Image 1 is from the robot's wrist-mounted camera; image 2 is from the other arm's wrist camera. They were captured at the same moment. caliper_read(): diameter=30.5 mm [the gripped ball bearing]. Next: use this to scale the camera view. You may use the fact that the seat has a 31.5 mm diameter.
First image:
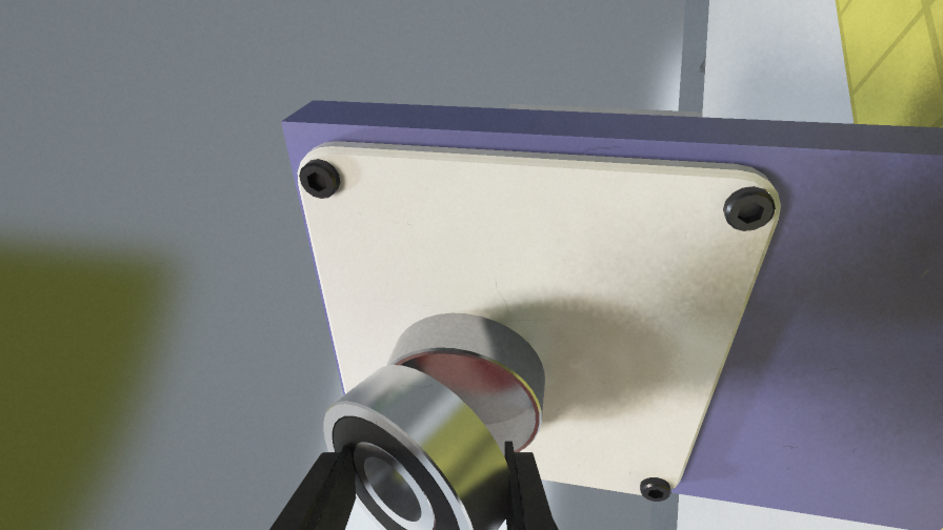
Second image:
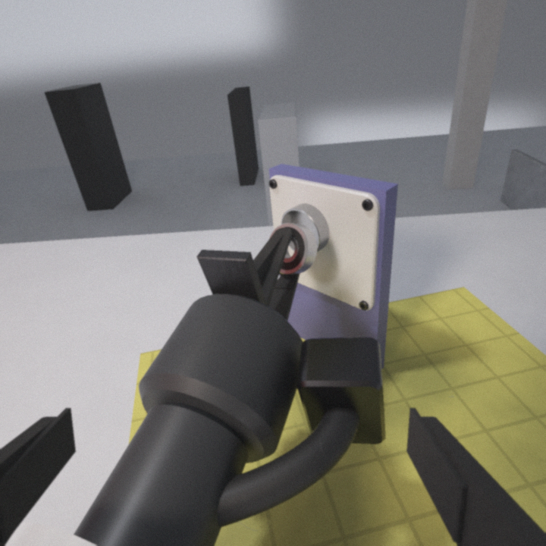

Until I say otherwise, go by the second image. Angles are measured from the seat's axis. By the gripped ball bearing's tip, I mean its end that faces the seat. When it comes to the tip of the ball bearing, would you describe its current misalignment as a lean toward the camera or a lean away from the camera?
Away
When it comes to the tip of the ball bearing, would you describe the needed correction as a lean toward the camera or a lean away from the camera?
Toward
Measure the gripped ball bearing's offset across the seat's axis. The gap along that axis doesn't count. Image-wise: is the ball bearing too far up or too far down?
Too far down
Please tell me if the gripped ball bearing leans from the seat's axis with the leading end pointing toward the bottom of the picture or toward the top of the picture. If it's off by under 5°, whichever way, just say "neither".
down
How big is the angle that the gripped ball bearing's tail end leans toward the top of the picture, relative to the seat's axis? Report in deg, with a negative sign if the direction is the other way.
19
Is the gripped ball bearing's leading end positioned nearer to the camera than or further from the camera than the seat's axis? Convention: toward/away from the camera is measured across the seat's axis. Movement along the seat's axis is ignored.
nearer
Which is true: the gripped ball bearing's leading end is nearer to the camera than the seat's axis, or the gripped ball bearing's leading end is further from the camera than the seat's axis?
nearer
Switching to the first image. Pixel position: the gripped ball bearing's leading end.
[433, 446]
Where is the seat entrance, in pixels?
[457, 411]
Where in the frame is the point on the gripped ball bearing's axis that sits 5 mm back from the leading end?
[412, 468]
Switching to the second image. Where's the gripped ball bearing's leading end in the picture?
[295, 249]
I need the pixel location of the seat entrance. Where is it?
[299, 233]
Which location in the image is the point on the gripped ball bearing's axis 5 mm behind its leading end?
[291, 248]
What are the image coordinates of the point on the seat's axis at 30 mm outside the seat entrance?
[267, 251]
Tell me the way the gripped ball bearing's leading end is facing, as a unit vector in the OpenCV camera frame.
[0.63, -0.02, 0.78]
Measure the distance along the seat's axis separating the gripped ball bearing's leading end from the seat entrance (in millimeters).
17.8
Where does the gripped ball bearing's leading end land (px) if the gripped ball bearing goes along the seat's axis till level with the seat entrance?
[314, 238]
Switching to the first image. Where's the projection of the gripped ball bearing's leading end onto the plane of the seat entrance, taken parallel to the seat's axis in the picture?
[456, 366]
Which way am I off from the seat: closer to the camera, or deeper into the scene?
Closer to the camera.
